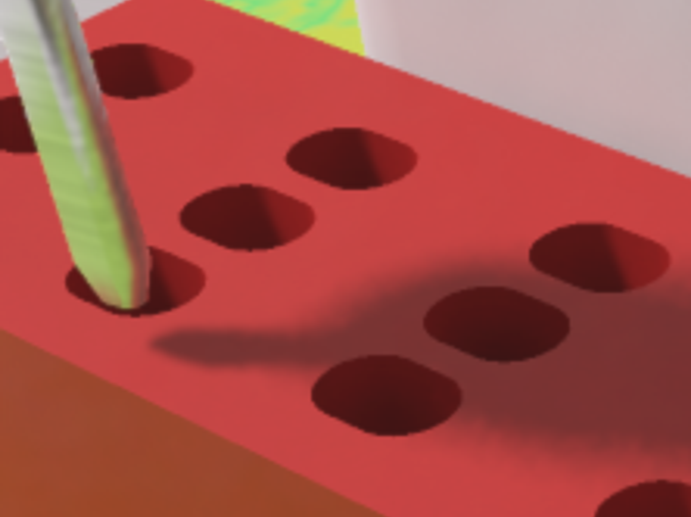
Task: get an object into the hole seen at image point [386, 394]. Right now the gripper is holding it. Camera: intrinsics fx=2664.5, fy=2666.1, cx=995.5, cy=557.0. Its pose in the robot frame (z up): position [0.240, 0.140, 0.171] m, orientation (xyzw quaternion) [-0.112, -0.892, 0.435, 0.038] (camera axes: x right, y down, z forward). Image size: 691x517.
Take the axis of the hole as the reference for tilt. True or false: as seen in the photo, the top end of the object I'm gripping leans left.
True

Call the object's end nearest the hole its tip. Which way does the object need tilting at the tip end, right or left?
Left

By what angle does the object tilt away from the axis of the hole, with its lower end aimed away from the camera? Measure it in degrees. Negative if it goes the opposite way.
-7

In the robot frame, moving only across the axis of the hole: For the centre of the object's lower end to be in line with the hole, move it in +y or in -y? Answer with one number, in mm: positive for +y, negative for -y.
+14.3

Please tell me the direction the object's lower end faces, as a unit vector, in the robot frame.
[-0.05, 0.12, -0.99]

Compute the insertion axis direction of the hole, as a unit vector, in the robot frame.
[0.00, 0.00, -1.00]

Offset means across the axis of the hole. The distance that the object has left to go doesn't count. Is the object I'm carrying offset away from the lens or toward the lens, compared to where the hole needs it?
It's offset away from the lens.

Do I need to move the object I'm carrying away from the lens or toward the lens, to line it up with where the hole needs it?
I need to move it toward the lens.

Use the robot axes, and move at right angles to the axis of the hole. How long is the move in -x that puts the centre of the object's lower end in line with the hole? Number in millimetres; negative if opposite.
+21.4
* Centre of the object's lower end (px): [124, 299]
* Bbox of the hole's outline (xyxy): [310, 355, 462, 436]
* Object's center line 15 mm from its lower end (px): [75, 142]
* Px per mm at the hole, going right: 11.7
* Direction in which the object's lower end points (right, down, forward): [0.11, 0.84, 0.53]
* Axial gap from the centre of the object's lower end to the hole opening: 4.8 mm
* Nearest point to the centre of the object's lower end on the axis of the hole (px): [377, 348]
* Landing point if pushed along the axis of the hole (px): [136, 344]
